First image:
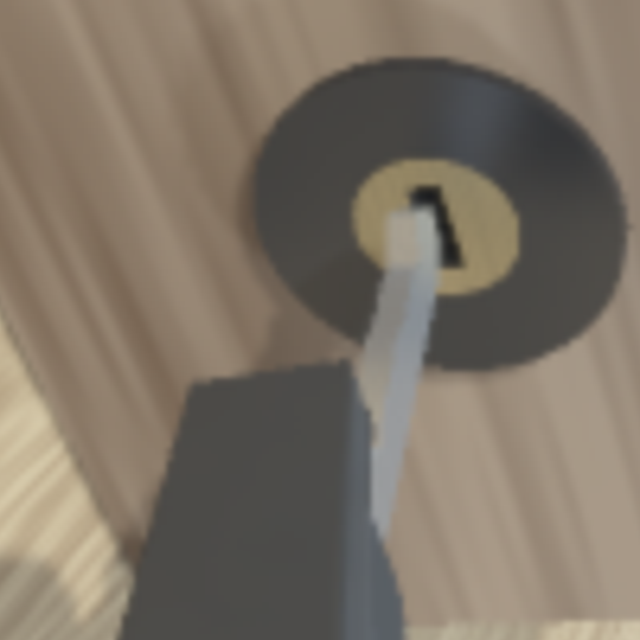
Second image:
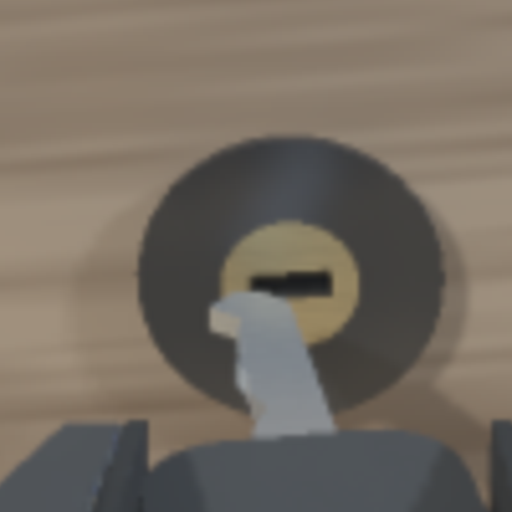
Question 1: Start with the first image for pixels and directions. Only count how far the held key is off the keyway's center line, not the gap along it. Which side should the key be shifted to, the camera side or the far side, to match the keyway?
The far side, 4.1 mm.

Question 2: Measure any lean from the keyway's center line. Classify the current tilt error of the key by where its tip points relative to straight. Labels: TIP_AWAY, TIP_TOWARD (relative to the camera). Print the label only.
TIP_TOWARD

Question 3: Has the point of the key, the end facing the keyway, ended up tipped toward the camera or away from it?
Toward the camera

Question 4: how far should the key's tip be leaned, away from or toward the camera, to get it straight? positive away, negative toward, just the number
+9°

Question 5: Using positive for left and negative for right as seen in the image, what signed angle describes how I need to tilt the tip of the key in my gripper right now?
-5°

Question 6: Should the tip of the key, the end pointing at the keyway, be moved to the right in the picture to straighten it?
Yes

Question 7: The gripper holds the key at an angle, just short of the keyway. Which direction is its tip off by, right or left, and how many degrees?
Left, 5 degrees

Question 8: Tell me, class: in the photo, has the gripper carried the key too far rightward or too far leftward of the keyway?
It has carried it too far leftward.

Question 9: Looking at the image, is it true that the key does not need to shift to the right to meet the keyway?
No
